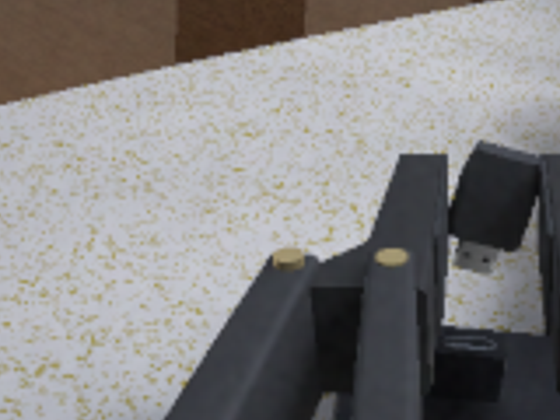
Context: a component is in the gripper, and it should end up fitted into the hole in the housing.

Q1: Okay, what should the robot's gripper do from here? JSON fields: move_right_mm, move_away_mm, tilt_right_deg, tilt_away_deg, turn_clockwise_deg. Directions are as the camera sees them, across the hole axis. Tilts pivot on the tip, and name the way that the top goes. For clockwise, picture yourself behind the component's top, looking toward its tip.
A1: {"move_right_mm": 1.6, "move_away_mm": -13.4, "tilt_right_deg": -9, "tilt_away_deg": -2, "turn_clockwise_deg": -2}
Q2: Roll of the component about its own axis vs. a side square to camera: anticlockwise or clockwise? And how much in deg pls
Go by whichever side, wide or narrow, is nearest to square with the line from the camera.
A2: Can't tell exactly from this view: probably between 3.0° anticlockwise and 35.0° anticlockwise. I'd look again from closer, or from another side.
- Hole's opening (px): (469, 343)
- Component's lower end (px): (471, 268)
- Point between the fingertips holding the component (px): (493, 199)
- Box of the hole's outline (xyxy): [446, 337, 492, 349]
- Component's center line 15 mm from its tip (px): (493, 201)
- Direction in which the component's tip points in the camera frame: [-0.28, 0.90, 0.32]
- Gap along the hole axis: 8.1 mm
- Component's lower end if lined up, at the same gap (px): (474, 307)
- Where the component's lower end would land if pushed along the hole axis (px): (466, 303)
